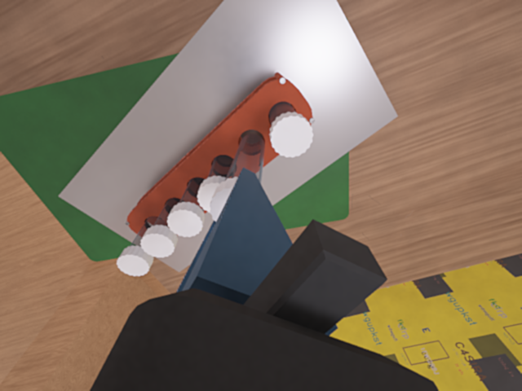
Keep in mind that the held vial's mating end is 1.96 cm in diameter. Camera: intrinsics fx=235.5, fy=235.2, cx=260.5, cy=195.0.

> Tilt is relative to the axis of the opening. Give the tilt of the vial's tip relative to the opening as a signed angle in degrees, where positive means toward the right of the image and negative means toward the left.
+4°
